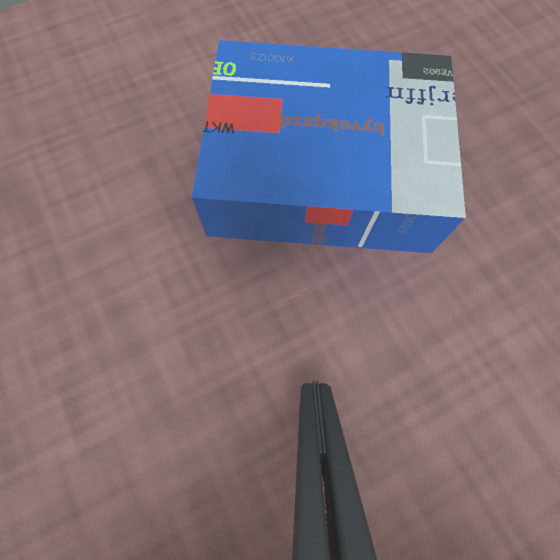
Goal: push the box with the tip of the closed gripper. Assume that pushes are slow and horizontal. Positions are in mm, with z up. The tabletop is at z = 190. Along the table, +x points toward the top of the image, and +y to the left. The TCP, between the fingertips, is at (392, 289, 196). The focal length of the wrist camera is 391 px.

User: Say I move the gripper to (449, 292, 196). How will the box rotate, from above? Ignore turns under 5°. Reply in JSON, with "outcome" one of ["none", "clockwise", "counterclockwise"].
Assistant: {"outcome": "clockwise"}
